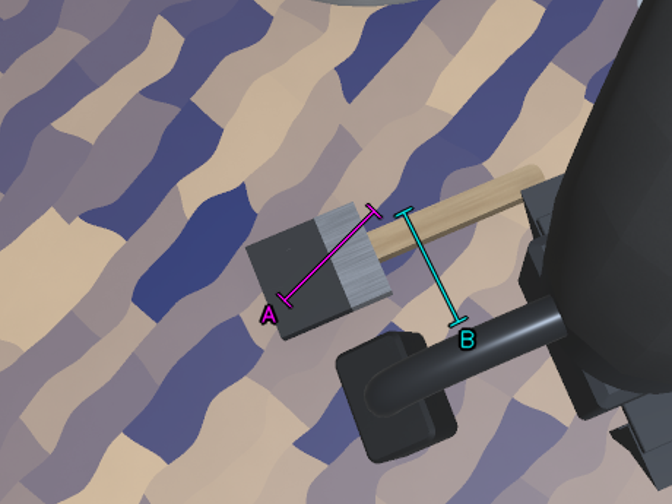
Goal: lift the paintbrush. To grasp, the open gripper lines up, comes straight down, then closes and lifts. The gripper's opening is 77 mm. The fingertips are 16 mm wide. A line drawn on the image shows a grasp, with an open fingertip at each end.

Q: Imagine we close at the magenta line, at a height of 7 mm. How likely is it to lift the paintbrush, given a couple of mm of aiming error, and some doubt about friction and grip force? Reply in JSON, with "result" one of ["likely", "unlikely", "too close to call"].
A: {"result": "unlikely"}
